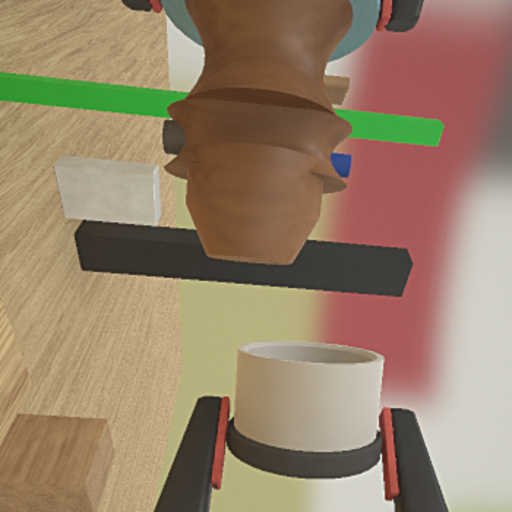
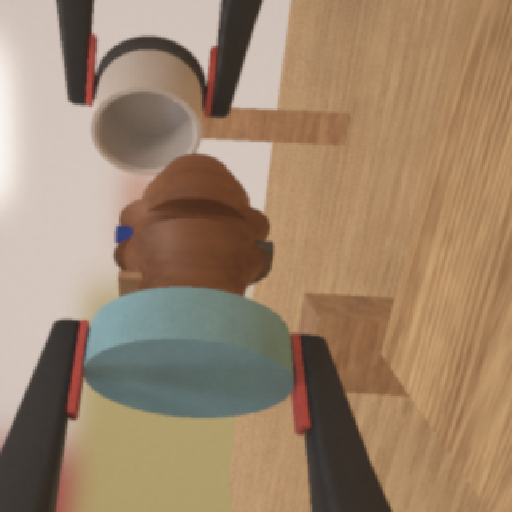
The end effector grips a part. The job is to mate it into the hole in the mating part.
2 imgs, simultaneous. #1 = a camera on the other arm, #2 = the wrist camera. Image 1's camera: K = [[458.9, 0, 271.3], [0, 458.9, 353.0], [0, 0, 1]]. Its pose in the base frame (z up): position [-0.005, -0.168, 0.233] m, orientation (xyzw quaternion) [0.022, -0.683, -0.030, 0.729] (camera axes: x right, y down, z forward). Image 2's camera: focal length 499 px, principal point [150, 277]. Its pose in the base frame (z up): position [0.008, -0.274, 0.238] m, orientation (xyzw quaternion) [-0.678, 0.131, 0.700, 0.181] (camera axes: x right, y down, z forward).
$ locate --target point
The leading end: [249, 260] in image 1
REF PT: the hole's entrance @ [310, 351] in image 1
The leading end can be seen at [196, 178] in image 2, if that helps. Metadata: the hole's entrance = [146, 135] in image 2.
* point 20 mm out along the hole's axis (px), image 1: [316, 265]
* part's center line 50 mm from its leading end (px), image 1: [269, 17]
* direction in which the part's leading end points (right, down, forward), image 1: [-0.09, 0.99, 0.14]
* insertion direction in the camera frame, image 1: [-0.06, 0.99, 0.16]
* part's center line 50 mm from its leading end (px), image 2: [188, 337]
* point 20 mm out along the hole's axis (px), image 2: [141, 182]
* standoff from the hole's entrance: 20.2 mm
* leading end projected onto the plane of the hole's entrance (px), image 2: [196, 131]
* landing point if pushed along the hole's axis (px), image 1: [244, 349]

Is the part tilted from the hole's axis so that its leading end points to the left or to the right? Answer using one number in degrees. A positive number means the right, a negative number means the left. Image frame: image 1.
-1.4

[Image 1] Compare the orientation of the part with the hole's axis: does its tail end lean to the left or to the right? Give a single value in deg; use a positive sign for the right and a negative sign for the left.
1.4

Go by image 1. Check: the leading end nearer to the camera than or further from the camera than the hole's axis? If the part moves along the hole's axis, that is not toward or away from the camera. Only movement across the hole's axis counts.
nearer

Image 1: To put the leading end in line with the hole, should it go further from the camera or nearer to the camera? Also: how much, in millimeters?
further, 3.5 mm

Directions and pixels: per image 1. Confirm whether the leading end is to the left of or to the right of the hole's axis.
left

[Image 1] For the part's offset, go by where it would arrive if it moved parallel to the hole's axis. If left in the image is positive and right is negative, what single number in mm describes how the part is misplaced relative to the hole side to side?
+15.3 mm
